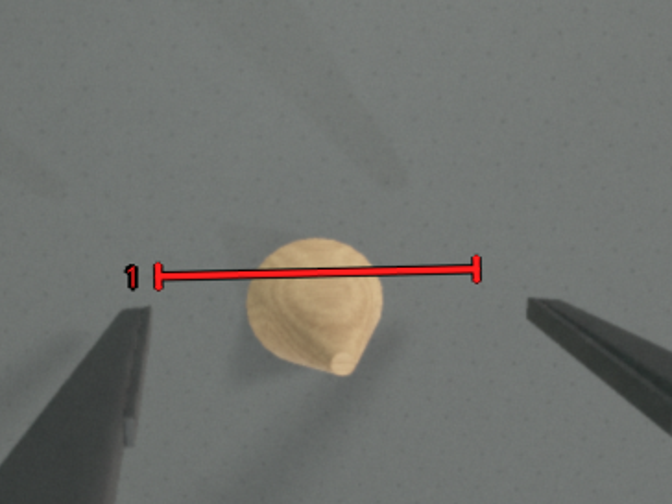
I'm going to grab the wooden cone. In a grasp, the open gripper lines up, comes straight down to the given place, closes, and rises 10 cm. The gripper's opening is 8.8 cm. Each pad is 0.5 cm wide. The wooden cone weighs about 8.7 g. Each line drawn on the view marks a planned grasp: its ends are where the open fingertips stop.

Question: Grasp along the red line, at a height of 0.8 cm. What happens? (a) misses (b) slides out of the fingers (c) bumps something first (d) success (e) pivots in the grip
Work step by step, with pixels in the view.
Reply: Open fingertips: [158, 276] and [476, 269]
Way in: clear.
The fingers overlap it by 0.8 cm from their tips.
They meet a corner or a slope.
That's too steep for friction to hold.
Answer: b
